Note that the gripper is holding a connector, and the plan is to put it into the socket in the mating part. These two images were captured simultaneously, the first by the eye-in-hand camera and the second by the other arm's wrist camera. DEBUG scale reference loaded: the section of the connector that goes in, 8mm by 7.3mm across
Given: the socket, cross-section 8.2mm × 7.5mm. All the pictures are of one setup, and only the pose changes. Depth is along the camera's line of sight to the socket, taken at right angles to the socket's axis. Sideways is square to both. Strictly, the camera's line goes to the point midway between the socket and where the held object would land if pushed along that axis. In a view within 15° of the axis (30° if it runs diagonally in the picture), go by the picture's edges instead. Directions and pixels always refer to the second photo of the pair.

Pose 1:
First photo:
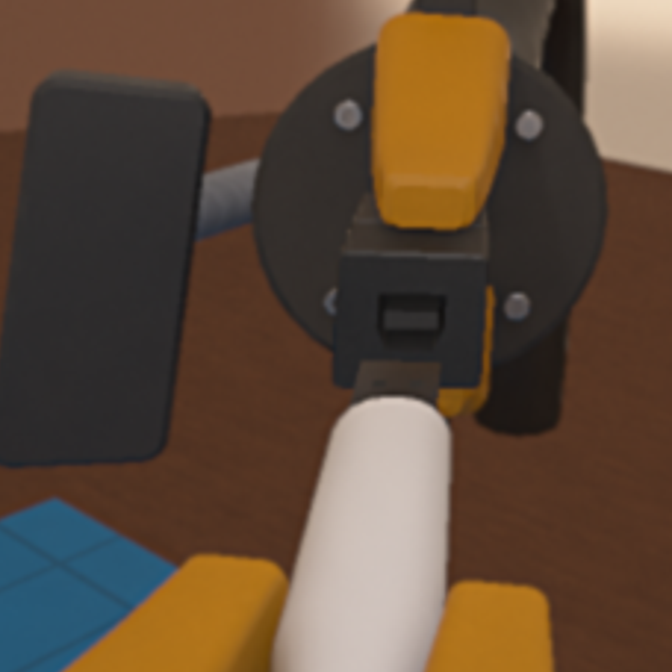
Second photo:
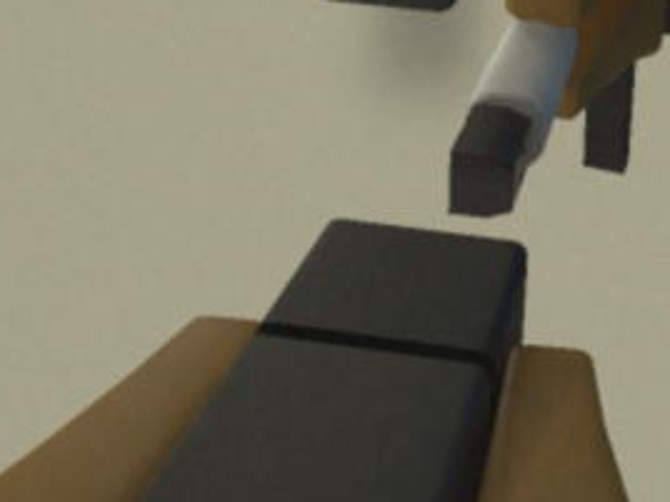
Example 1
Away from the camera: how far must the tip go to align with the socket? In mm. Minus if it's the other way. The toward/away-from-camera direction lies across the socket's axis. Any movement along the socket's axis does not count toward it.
+0.1
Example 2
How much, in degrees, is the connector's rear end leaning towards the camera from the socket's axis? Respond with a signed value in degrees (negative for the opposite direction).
0.0
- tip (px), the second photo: [480, 188]
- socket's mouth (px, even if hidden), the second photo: [426, 315]
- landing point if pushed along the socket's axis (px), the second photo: [426, 314]

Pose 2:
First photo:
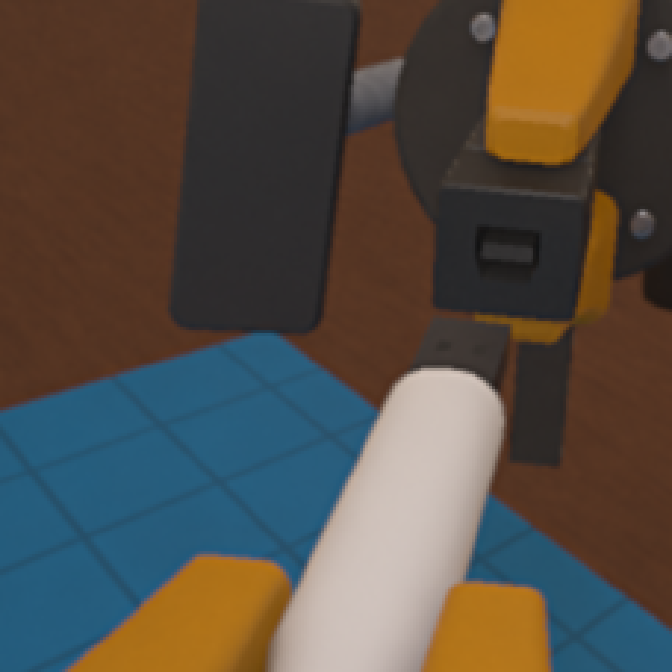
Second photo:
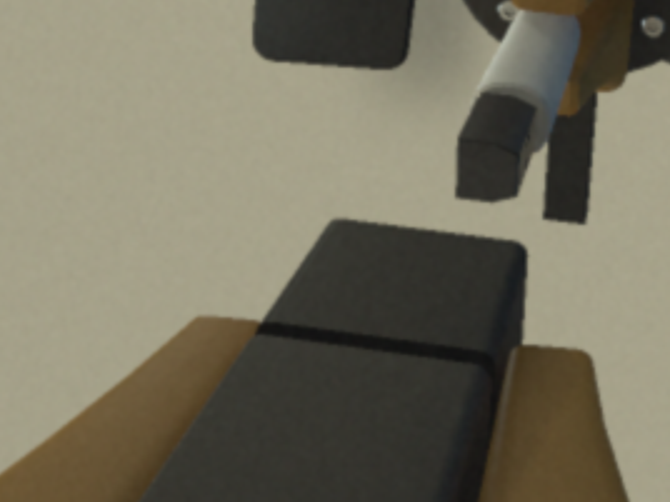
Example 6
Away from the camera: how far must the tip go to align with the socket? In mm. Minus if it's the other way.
0.0
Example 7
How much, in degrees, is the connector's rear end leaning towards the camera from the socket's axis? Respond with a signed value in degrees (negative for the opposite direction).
0.0
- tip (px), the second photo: [486, 173]
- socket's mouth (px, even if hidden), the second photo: [426, 315]
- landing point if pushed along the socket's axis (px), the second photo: [426, 315]
